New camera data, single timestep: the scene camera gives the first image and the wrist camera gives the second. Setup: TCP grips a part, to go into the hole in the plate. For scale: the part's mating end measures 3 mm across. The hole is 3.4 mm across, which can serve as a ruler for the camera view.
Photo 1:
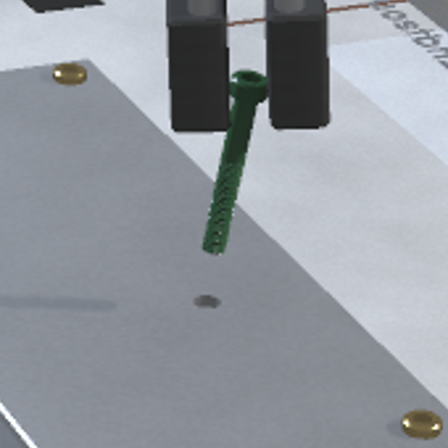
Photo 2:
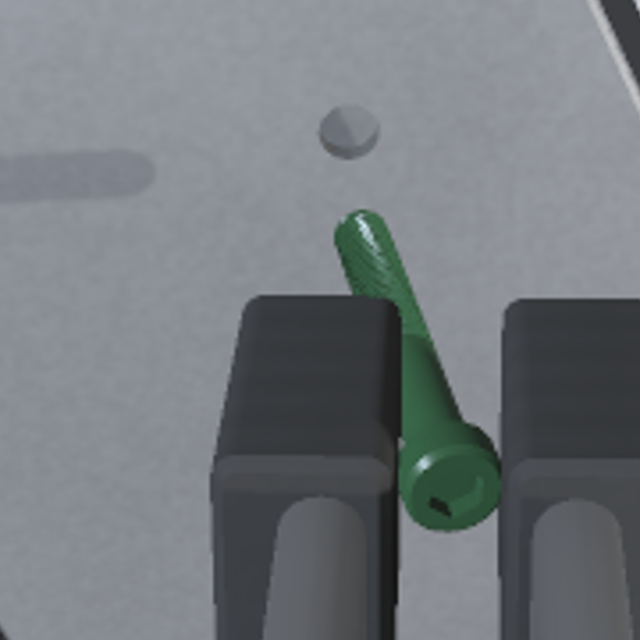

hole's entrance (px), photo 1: (207, 302)
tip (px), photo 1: (213, 249)
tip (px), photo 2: (360, 233)
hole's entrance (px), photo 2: (349, 132)
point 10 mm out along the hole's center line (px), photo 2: (358, 213)
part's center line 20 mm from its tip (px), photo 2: (440, 449)
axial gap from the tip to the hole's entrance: 8.3 mm
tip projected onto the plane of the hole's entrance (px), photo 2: (352, 165)
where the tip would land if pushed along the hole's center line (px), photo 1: (208, 310)
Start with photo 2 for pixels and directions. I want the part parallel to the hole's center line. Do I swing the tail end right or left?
left
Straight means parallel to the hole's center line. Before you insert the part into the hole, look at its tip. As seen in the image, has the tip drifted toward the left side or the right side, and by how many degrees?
The left side, 7 degrees
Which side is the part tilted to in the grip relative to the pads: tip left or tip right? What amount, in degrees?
left, 13°
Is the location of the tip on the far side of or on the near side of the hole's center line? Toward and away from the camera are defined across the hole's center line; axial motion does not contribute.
far side
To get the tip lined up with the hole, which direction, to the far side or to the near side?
near side
